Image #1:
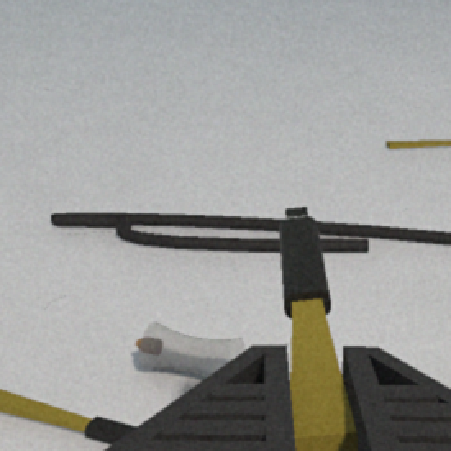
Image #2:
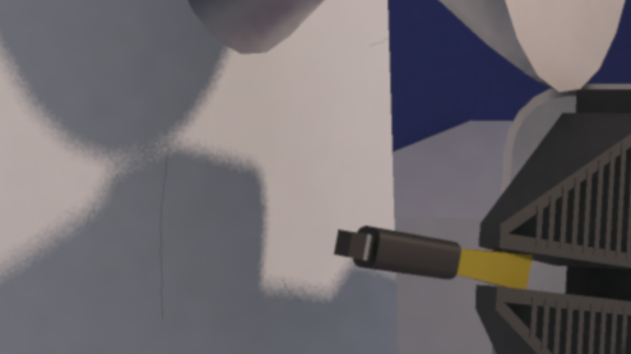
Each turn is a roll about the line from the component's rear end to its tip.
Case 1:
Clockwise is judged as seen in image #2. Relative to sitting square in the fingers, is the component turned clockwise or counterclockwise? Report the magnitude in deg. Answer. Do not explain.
Clockwise, 7°
